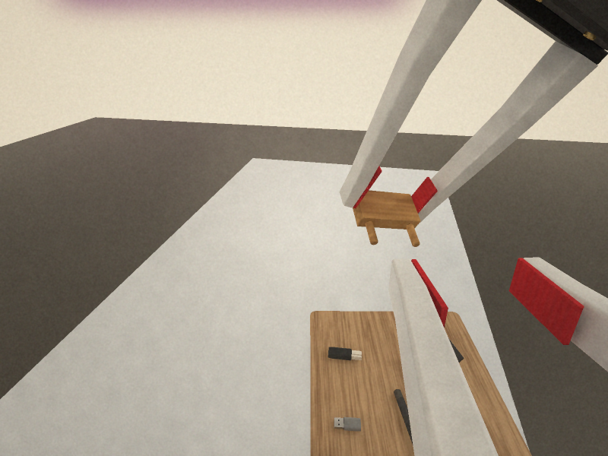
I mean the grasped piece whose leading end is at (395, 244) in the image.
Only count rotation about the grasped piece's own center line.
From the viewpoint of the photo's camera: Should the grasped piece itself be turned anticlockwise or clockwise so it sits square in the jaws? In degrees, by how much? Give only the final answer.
11.9° clockwise
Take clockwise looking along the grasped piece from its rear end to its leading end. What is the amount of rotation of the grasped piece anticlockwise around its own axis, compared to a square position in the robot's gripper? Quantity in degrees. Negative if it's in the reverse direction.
-11.9
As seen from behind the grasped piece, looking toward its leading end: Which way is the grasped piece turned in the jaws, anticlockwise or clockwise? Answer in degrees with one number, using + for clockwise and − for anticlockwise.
+11.9
